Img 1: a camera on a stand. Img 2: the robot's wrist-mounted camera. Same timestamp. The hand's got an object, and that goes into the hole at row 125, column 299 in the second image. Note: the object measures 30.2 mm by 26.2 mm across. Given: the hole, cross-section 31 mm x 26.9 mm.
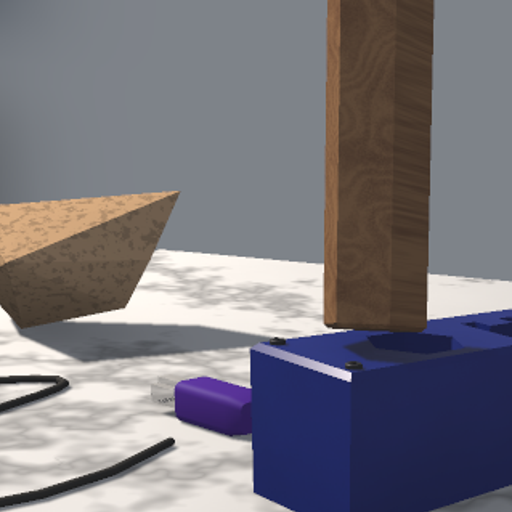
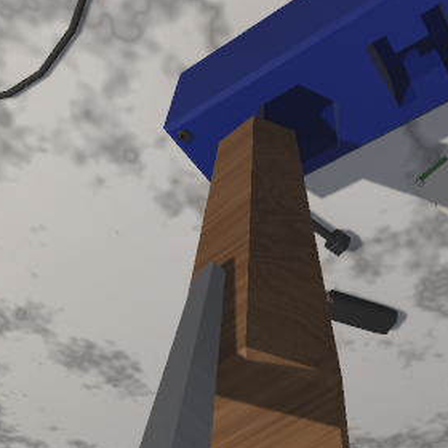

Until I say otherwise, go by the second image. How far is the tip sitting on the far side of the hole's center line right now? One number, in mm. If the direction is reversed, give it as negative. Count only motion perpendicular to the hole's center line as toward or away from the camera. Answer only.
9
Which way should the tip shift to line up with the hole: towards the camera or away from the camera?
Towards
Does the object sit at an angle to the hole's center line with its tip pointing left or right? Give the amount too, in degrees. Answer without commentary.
Left, 2°
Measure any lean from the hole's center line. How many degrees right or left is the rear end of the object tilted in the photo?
2° right.
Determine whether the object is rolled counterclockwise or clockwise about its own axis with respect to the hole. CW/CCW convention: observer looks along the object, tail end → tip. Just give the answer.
Counterclockwise
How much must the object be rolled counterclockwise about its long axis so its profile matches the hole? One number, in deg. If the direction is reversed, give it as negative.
-5
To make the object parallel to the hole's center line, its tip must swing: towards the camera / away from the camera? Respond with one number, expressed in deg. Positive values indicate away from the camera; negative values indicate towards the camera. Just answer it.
-14
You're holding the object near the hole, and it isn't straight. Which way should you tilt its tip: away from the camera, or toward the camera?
toward
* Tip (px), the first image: (374, 330)
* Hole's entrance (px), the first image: (415, 342)
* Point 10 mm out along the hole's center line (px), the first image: (416, 309)
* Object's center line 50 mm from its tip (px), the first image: (377, 152)
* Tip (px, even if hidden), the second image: (260, 156)
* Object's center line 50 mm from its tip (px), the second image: (260, 217)
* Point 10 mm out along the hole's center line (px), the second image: (299, 141)
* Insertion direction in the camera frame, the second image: [0.03, -0.65, 0.76]
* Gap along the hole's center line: 6 mm
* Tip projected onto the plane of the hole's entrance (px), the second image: (260, 148)
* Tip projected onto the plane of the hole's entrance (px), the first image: (374, 348)
